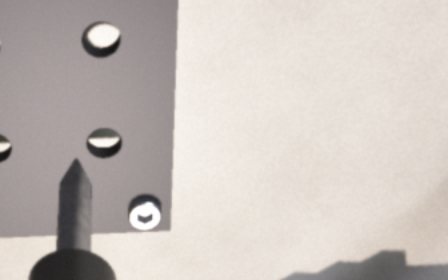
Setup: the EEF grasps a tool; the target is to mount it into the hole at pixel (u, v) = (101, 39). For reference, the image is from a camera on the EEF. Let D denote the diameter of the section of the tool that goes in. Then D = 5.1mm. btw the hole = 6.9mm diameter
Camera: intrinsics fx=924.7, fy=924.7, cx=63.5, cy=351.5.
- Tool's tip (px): [76, 160]
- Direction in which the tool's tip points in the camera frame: [0.03, -0.69, 0.72]
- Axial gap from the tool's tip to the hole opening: 25.4 mm
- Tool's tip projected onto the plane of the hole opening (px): [75, 78]
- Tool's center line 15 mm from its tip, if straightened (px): [76, 218]

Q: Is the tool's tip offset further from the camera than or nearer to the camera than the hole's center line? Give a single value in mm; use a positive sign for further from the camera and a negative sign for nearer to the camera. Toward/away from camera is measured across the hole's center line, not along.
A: 7.2

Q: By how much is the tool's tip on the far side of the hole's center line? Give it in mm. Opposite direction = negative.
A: 7.2
